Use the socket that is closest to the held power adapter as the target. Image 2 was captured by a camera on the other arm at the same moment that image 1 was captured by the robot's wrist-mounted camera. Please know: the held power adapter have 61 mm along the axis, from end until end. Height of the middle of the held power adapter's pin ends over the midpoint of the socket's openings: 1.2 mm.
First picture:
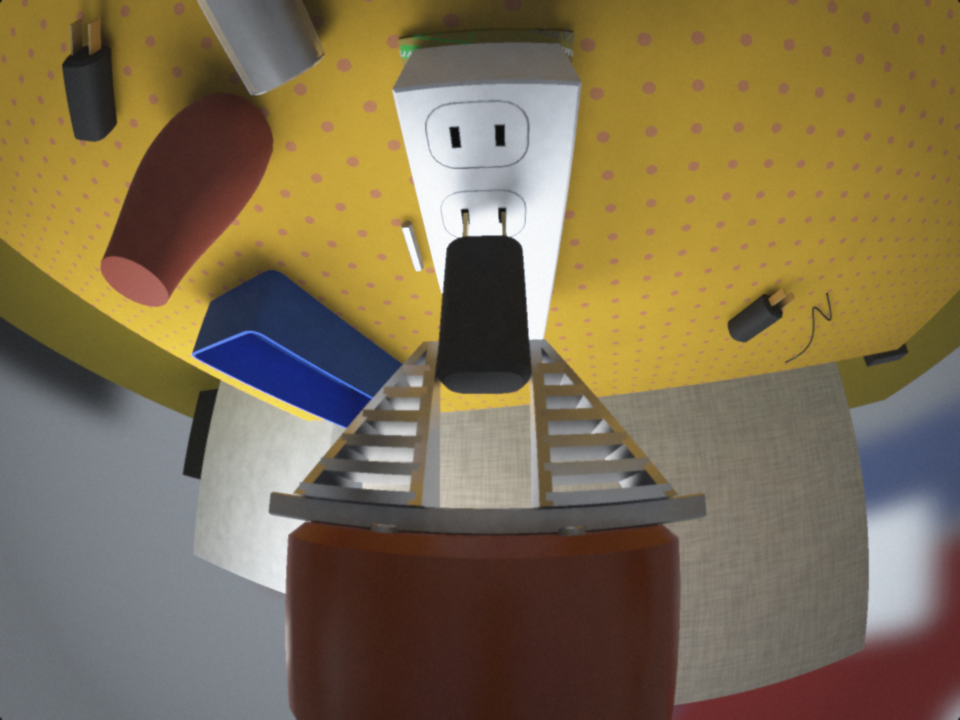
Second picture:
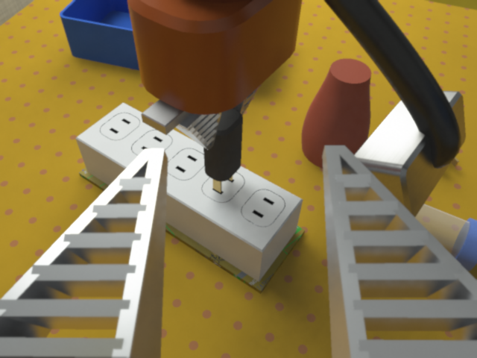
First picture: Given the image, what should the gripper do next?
It's lined up and straight, so push it straight in.
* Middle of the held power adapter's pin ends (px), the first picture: (484, 218)
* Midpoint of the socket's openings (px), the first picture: (483, 216)
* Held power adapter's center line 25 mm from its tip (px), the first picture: (484, 274)
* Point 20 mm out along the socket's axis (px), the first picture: (483, 259)
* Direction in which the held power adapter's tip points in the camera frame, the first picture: [0.01, -0.90, 0.43]
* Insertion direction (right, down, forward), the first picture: [0.01, -0.90, 0.43]
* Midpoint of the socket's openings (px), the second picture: (223, 184)
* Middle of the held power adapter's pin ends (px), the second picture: (223, 184)
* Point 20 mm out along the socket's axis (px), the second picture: (223, 165)
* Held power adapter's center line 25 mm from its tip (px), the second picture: (222, 159)
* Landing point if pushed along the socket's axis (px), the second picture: (223, 185)
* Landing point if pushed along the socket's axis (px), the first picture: (484, 216)
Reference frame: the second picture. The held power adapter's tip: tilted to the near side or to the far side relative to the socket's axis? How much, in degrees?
0°
